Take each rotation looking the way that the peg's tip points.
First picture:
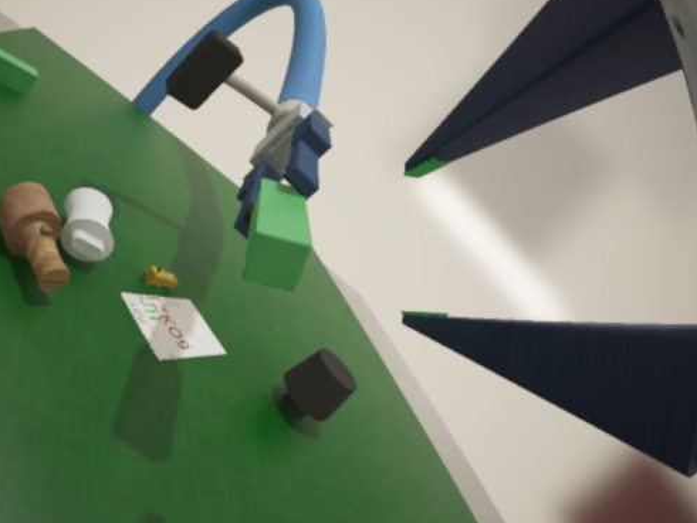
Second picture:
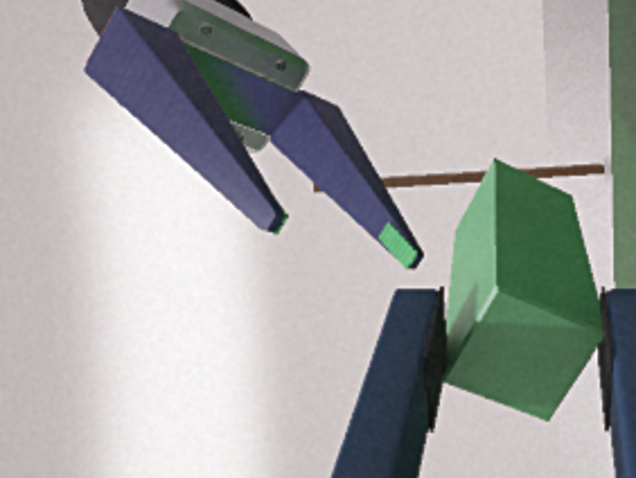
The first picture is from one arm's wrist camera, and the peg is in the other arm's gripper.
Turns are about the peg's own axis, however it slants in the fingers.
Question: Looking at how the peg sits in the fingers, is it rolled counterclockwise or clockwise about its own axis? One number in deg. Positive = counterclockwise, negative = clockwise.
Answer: -28.1

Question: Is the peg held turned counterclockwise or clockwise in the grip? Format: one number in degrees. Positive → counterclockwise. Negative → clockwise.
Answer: -28.1
